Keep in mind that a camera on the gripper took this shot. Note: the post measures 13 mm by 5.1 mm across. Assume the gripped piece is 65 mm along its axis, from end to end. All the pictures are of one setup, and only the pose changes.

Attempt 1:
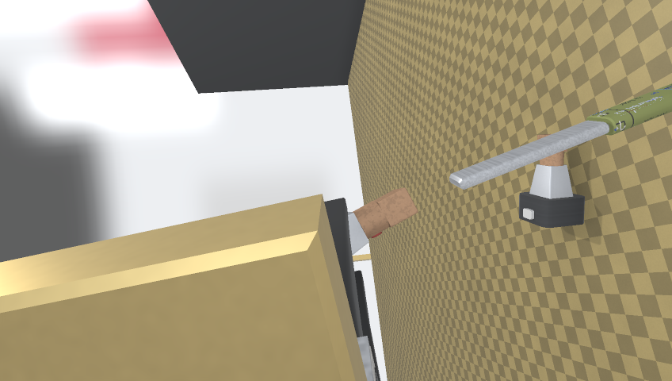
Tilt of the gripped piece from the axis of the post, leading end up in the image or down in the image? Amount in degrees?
7° up

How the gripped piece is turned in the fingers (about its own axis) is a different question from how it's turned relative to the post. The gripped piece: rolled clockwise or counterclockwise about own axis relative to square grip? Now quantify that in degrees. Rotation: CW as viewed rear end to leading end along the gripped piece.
17° counterclockwise

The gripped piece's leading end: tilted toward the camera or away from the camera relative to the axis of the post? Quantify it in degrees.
2° away

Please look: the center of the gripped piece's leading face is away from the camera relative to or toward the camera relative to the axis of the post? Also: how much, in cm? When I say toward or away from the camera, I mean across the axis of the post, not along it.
0.17 cm toward
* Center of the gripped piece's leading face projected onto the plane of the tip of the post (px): (455, 180)

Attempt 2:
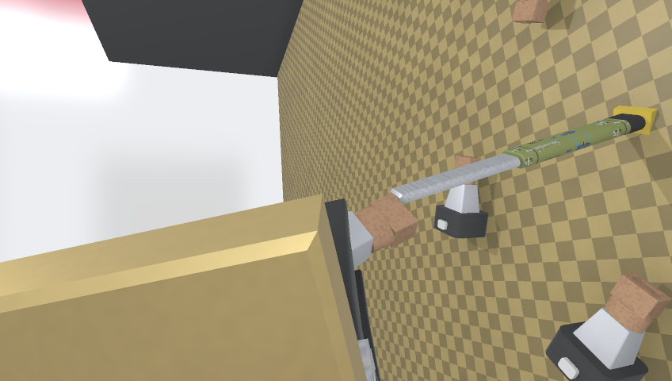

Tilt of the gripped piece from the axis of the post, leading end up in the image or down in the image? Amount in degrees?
5° up

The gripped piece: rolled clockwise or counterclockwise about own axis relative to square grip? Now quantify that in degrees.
32° clockwise

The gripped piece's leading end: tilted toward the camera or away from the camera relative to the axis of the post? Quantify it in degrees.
8° away

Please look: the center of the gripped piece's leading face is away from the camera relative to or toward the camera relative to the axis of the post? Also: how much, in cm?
0.73 cm toward
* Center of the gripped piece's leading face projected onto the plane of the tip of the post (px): (407, 213)
